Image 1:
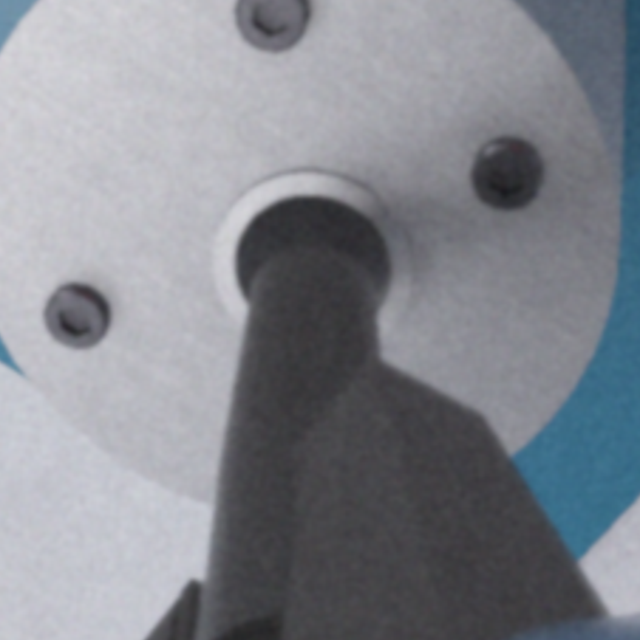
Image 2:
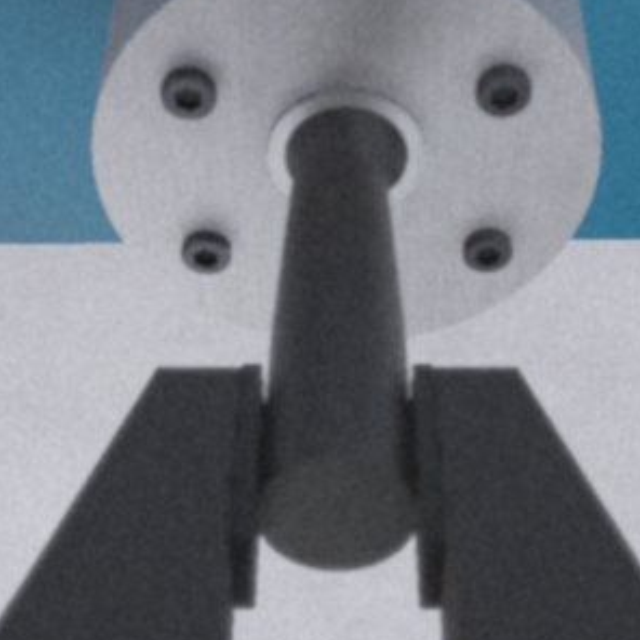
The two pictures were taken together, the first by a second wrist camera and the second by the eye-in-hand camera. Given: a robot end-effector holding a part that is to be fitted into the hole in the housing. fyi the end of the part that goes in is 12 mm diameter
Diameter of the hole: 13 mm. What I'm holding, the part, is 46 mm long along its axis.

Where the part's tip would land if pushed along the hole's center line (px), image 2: (339, 152)

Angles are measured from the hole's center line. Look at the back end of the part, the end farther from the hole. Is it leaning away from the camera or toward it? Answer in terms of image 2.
Toward it

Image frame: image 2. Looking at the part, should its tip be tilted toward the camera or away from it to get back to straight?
toward
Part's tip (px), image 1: (312, 300)
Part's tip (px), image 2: (339, 192)
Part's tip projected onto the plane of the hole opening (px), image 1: (323, 267)
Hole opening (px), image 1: (312, 269)
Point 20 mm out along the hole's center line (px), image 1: (273, 388)
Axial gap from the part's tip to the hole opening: 6.1 mm
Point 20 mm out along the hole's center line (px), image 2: (347, 294)
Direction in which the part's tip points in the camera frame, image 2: [0.01, -0.69, 0.72]
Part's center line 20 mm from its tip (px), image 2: (338, 314)

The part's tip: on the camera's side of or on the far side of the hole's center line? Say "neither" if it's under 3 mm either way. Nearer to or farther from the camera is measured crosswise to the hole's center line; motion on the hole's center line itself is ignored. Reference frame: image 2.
neither

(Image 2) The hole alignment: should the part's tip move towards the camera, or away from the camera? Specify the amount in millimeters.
0.6 mm away
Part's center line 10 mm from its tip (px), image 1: (310, 370)
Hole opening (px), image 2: (346, 157)
